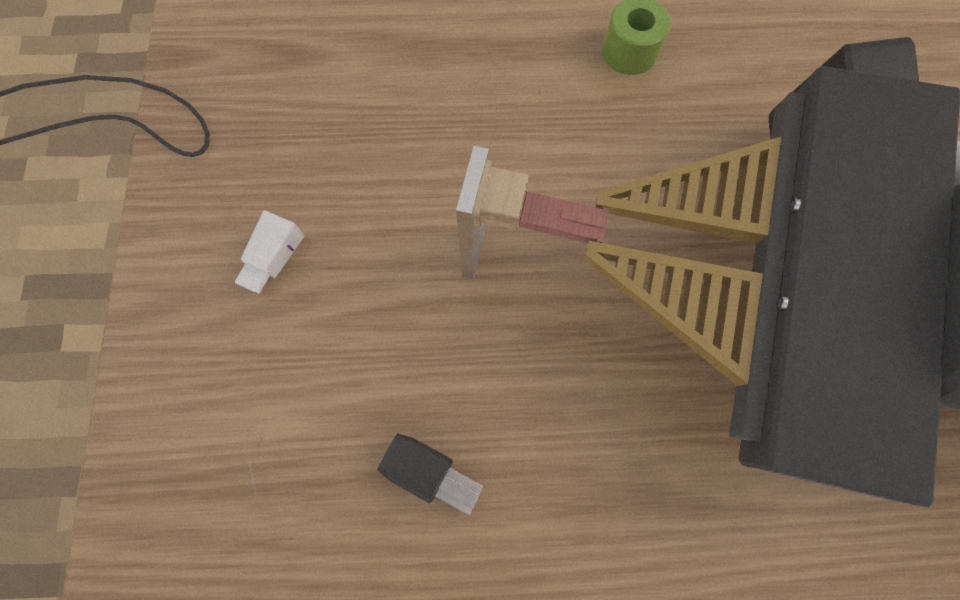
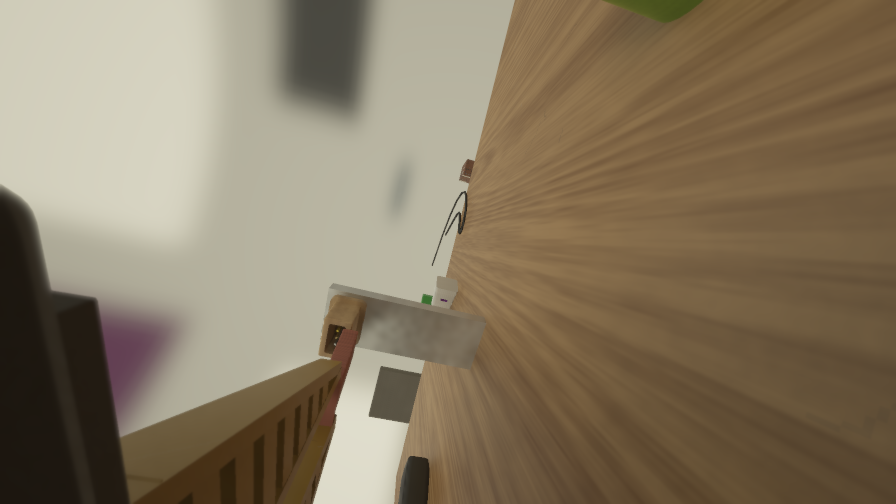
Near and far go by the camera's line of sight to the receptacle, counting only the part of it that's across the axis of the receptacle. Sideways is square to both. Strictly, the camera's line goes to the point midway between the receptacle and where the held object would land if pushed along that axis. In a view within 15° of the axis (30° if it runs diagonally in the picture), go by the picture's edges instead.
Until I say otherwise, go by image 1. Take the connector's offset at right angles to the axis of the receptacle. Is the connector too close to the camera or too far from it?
Too far
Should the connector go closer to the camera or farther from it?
Closer
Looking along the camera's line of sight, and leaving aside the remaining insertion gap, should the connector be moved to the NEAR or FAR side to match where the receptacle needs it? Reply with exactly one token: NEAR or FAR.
NEAR
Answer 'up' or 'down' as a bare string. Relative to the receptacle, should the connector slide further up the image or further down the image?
up
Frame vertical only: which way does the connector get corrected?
Toward the top
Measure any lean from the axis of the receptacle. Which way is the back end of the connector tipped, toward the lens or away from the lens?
Away from the lens
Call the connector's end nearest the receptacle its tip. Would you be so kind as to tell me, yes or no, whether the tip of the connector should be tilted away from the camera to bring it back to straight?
Yes
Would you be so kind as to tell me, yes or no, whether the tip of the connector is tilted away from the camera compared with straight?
No
